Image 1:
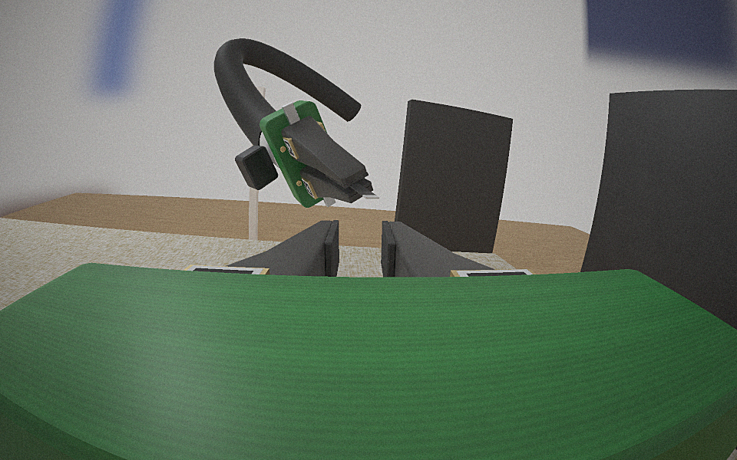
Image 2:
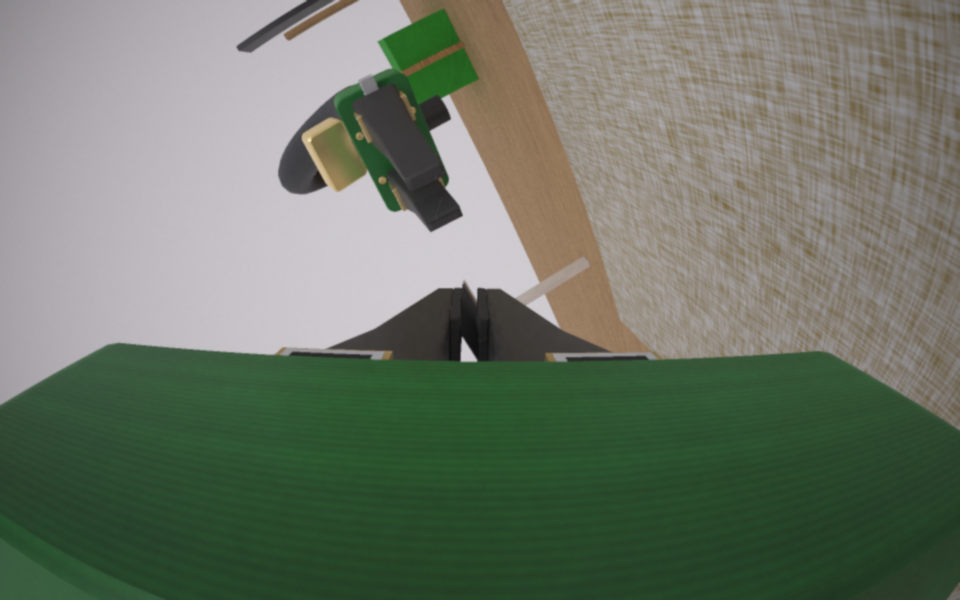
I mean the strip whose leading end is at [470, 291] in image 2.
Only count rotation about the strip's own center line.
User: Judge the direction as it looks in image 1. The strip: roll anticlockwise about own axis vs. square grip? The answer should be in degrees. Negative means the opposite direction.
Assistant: -31
